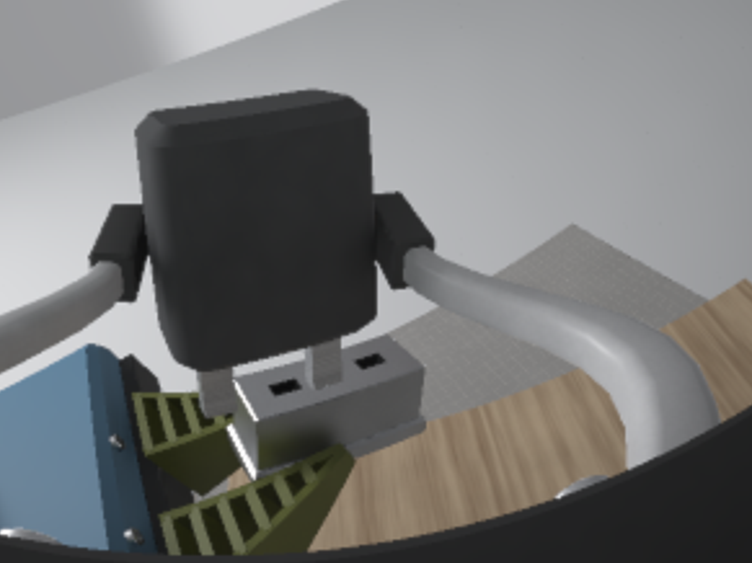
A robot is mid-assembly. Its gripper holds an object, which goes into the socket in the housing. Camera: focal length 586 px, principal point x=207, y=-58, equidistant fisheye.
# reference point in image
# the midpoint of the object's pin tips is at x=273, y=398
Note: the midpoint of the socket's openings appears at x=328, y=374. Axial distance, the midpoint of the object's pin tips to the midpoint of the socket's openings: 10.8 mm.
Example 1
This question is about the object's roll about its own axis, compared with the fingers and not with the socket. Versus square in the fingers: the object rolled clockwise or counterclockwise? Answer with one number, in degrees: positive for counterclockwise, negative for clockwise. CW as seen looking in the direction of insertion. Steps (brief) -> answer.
Across its tip, its midline runs from x=203, y=414 to x=337, y=378
Square in the fingers, that would run from x=201, y=403 to x=344, y=388
So it's rolled about 17° counterclockwise
So: 17
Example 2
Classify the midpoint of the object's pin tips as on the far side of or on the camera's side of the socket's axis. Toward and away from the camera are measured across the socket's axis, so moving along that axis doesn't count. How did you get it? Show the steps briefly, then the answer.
Tip at x=273, y=398, socket at x=328, y=374
Gap along the axis ≈ 10.8 mm
Pushed straight in, it lands at x=273, y=433
Its miss has a component of 57.0 px towards the camera
Scale that way ≈ 2.75 px/mm
Offset = 57.0 / 2.75 = 20.7 mm
So: camera's side
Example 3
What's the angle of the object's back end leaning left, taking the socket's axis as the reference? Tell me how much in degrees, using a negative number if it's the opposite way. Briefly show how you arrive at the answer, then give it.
Tip at x=273, y=398
50 mm back along its center line: x=254, y=172
If it were straight, that would be at x=265, y=176
The difference has a component of 12.3 px left
At about 5.8 px/mm, that's 12.3 / 5.8 = 2.1 mm
Its back end leans asin(2.1 / 50) = 2° that way, so its tip points right
So: 2
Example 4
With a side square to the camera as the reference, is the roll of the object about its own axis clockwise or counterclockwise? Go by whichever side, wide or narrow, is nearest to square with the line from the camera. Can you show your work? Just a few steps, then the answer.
Across its tip, its midline runs from x=203, y=414 to x=337, y=378
Square to the camera, that would run from x=201, y=402 to x=344, y=389
So it's rolled about 18° counterclockwise
So: counterclockwise
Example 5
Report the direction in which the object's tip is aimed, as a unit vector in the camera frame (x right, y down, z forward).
[0.09, 0.99, -0.13]
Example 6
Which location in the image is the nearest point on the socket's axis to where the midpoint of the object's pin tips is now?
x=329, y=340
